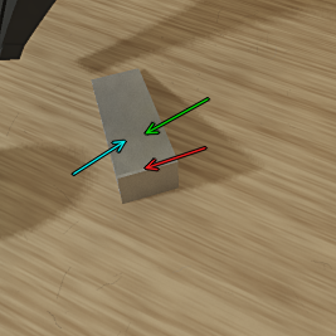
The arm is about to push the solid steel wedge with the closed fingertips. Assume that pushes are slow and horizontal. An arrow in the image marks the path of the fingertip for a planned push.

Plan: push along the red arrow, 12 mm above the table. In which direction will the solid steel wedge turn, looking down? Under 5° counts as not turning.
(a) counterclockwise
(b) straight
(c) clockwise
c
